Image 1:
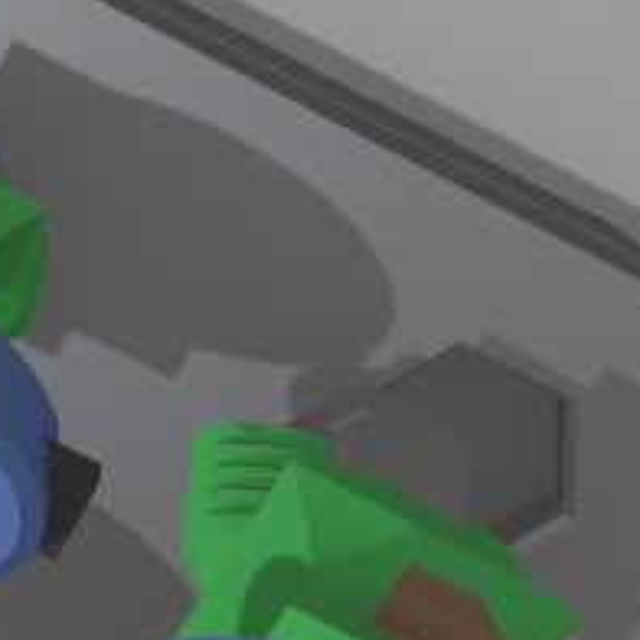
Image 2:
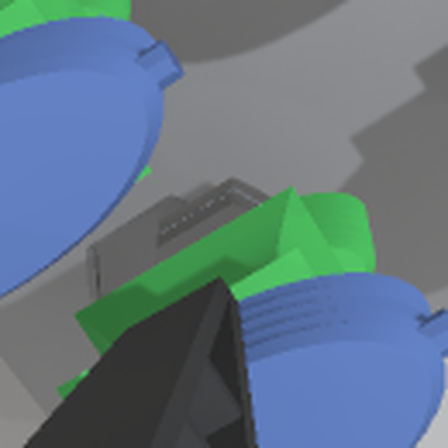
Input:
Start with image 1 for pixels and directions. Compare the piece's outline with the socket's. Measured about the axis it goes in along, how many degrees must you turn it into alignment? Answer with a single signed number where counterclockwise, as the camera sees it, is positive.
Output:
+2 degrees

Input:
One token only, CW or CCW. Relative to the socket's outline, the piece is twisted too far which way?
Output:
CW

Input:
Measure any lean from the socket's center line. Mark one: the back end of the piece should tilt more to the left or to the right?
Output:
right

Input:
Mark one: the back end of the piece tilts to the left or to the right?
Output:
left

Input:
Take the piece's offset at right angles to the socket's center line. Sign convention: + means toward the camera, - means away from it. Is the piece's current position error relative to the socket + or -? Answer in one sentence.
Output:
The error is +.

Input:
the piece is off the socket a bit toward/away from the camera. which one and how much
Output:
toward, 4 mm

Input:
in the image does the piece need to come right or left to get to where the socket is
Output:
right

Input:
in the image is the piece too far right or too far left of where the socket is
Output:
too far left

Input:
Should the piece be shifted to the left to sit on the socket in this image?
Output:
No

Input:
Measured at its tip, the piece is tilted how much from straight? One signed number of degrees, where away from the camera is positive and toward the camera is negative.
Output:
-3°

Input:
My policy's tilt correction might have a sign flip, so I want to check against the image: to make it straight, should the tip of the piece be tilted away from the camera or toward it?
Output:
The tip should be tilted away from the camera.
